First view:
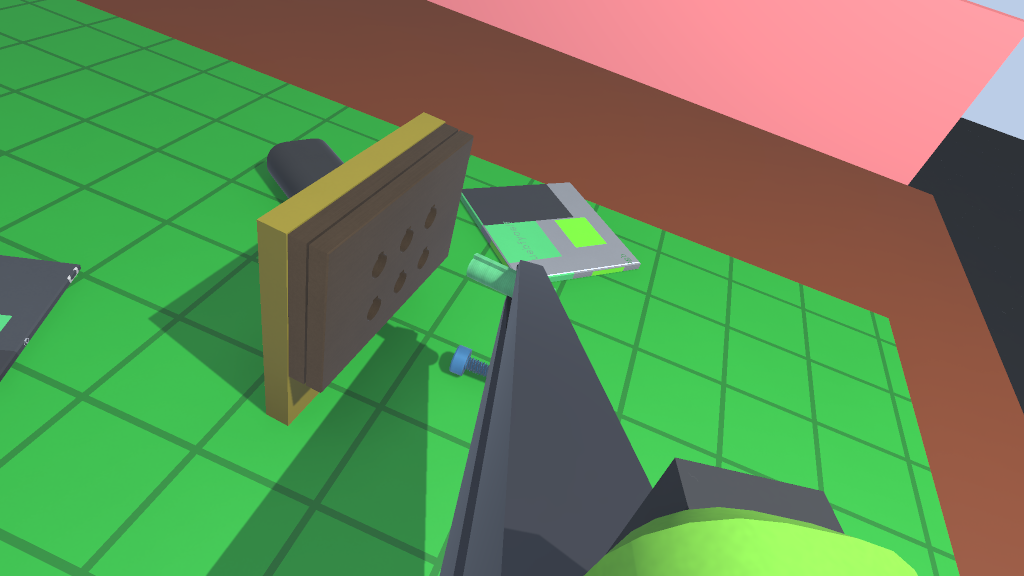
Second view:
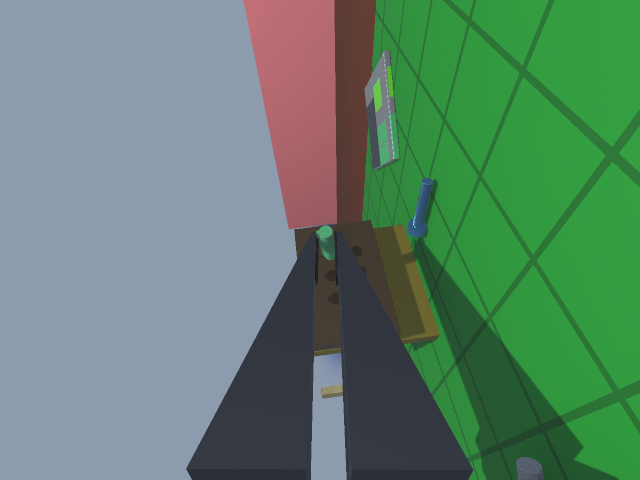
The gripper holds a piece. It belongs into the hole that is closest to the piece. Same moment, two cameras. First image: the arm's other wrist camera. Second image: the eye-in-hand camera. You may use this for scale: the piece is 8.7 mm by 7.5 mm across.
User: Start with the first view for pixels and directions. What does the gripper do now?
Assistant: Tilt the piece's tail end 8.5° further from the camera, pivoting on its leading end. Turn it 7.1° anticlockwise, as seen from its tail end. Shift the piece 1.5 mm toward the bottom of the picture and 0.7 mm nearer to the camera. Then slide it straight in.
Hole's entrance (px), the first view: [406, 240]
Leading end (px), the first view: [472, 266]
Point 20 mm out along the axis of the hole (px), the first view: [459, 265]
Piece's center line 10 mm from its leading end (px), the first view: [498, 278]
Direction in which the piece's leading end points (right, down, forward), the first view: [-0.87, -0.41, 0.30]
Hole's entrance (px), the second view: [332, 275]
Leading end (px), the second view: [330, 254]
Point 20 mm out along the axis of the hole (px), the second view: [332, 260]
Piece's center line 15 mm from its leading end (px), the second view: [328, 243]
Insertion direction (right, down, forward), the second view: [0.04, 0.57, 0.82]
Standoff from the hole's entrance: 24.0 mm
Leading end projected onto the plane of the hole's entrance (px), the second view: [331, 273]
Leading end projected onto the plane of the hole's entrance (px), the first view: [409, 236]

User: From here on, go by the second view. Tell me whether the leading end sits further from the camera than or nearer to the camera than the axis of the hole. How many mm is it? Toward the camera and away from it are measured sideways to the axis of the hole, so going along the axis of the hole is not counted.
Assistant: Further, 1.5 mm
